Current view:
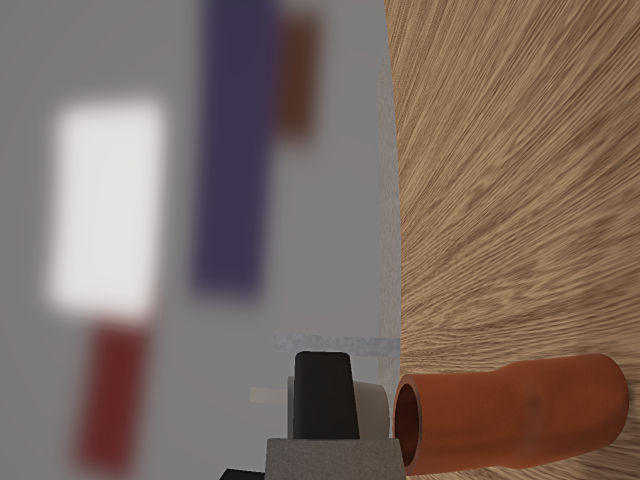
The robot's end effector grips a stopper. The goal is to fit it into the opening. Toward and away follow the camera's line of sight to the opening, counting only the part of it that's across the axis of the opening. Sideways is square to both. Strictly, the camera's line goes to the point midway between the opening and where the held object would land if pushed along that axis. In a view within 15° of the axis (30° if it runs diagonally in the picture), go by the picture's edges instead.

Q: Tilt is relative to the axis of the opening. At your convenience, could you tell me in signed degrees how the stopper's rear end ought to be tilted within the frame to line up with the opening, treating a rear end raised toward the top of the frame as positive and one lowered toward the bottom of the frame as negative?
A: +4.1°

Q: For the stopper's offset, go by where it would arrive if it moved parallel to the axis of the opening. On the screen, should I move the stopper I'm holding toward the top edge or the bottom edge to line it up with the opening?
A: bottom

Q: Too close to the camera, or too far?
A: Too far.

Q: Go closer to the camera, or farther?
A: Closer.

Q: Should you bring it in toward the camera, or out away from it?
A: In toward the camera
